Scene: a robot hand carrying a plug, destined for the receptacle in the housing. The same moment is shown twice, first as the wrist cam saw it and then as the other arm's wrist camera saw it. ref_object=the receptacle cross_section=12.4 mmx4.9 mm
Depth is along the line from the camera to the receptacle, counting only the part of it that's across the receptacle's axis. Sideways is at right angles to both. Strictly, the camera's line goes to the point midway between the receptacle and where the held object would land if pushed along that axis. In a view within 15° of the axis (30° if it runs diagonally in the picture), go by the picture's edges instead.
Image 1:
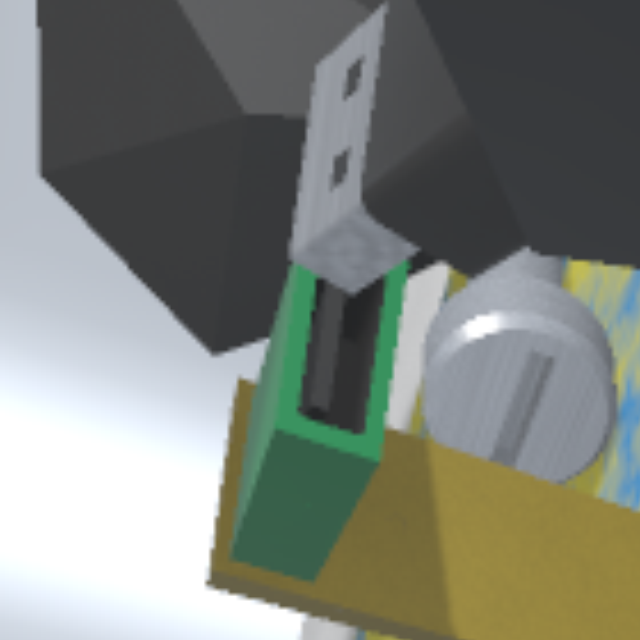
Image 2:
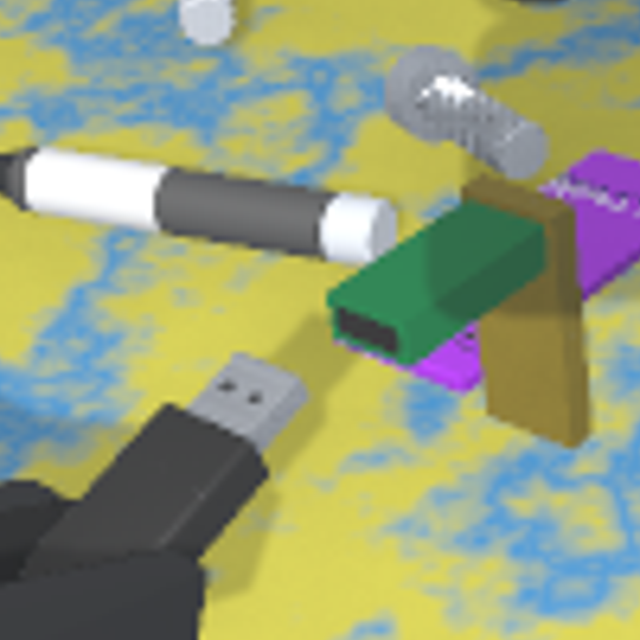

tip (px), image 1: (334, 183)
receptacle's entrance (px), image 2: (367, 330)
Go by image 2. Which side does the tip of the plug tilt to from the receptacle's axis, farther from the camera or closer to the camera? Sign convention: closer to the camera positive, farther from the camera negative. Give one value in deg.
12.3
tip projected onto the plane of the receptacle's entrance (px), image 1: (291, 318)
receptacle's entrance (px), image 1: (342, 343)
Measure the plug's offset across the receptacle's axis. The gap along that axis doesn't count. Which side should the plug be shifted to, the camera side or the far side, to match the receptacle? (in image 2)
The far side, 2.8 mm.
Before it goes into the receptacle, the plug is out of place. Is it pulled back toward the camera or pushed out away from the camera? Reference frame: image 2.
Pulled back
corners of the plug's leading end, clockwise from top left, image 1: (314, 64), (380, 108), (353, 297), (286, 260)
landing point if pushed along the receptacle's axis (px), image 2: (366, 309)
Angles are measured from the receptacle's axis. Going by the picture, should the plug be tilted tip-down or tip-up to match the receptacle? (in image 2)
tip-down
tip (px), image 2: (274, 372)
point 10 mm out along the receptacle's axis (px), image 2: (319, 364)
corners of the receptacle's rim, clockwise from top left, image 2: (333, 304), (397, 329), (401, 357), (338, 332)
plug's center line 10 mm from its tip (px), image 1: (419, 115)
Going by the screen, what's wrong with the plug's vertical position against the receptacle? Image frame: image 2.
It's high
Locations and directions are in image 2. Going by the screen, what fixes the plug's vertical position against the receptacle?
Bring it lower
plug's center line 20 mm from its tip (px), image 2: (180, 481)
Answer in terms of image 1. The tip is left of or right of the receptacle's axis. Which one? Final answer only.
left
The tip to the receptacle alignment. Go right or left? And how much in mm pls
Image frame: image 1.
3.8 mm right
